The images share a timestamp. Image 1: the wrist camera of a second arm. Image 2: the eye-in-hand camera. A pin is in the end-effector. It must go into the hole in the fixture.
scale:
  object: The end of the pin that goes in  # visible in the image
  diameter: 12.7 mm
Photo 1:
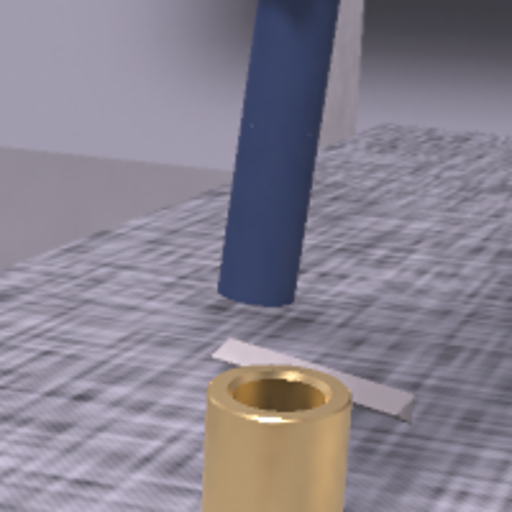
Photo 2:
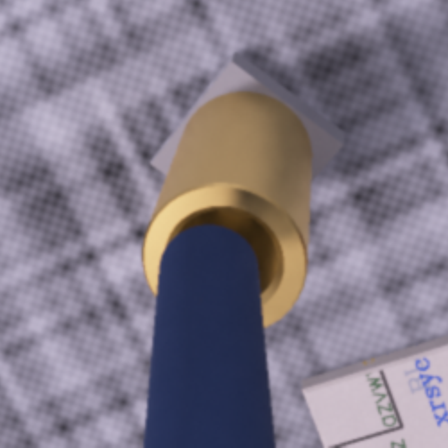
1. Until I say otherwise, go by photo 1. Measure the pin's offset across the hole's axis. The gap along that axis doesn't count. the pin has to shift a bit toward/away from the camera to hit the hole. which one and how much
toward, 4.1 mm
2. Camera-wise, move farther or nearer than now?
Nearer
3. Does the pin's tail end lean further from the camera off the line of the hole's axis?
yes
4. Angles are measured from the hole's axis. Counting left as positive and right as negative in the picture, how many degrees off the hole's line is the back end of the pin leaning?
-5°
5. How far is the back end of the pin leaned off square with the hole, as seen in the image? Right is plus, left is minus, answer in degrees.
5°
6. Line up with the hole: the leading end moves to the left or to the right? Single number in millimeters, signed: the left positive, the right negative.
-4.8
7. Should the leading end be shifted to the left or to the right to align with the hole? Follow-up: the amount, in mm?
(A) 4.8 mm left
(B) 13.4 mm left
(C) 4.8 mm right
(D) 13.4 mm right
C
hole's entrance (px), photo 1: (279, 390)
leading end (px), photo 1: (255, 295)
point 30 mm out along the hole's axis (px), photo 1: (290, 213)
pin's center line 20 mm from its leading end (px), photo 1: (273, 175)
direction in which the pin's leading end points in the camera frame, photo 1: [-0.16, 0.96, 0.22]
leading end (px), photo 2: (208, 270)
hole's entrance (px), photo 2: (223, 261)
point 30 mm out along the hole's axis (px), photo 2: (199, 382)
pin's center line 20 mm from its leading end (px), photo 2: (208, 358)
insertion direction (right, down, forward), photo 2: [0.13, -0.24, 0.96]
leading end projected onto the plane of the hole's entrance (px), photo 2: (219, 221)
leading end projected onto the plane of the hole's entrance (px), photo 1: (251, 379)
